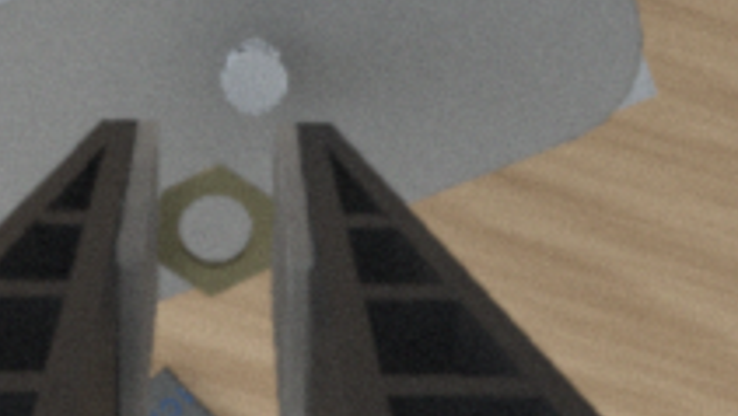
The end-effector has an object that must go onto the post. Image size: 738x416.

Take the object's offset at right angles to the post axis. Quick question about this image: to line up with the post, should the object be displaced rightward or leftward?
It should be displaced rightward.
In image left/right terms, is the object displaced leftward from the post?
Yes
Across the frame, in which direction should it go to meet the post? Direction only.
right
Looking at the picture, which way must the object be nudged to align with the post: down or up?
Up
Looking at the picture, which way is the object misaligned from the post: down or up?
Down
